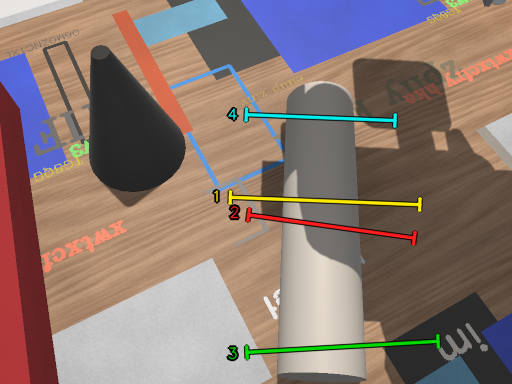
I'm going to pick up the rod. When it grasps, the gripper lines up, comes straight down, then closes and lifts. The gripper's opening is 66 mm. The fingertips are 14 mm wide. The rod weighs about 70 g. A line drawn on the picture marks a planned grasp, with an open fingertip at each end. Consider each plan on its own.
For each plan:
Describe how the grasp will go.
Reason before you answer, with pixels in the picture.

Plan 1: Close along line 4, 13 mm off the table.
Open fingertips: (246, 114) and (394, 120)
Way in: clear.
The fingers overlap it by 16 mm from their tips.
Width at the pads: 29 mm
Once gripped, the pads press on it head-on.
Weight: about 70 g
Center of mass: (320, 220), 52 mm horizontally from the middle of where it's gripped
The pads can hold that.
Answer: It's held firmly, and lifts cleanly.

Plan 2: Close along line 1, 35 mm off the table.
Open fingertips: (230, 197) and (419, 204)
Way in: clear.
Between the pads: nothing. They close 6 mm short of it.
Answer: The fingers miss it, and close on air.
